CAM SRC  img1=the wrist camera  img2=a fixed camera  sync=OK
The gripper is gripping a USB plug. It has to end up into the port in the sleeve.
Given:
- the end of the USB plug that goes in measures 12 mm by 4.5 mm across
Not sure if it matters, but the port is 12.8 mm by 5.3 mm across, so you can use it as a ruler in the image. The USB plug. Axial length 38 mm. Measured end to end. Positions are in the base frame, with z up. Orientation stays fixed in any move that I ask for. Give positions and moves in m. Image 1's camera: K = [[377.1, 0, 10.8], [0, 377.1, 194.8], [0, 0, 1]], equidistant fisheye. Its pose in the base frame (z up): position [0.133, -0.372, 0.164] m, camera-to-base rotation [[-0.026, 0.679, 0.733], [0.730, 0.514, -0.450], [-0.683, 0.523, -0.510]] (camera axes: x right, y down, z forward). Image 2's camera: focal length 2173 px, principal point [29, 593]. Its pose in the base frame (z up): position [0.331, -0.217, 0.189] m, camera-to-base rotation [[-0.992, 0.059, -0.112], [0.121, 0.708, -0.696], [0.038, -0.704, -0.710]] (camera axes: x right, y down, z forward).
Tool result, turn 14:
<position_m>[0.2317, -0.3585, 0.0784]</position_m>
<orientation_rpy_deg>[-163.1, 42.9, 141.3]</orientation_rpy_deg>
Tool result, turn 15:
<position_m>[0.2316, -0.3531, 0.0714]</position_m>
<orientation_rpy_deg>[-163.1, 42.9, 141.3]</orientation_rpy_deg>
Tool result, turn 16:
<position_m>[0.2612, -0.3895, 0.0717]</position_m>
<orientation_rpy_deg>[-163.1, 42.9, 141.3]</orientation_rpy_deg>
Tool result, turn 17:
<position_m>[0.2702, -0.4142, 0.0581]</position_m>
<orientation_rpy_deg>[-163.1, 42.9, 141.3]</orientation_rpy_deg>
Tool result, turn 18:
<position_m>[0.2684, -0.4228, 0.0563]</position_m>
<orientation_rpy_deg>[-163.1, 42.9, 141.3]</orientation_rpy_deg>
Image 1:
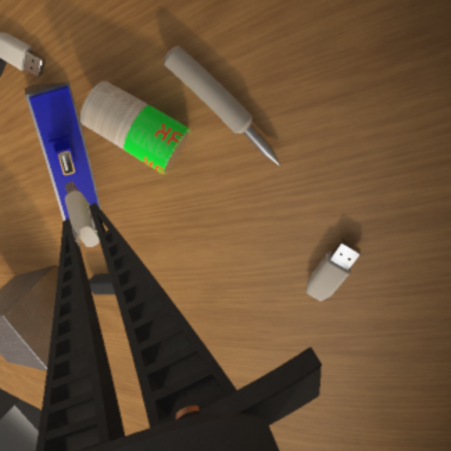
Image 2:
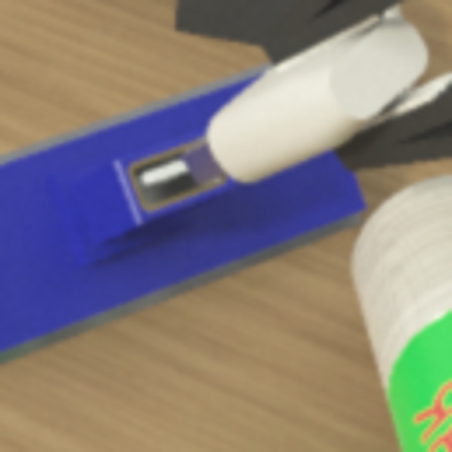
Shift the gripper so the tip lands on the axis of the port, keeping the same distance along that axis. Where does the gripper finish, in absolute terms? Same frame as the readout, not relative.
[0.2628, -0.4253, 0.0560]
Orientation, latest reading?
[-163.1, 42.9, 141.3]
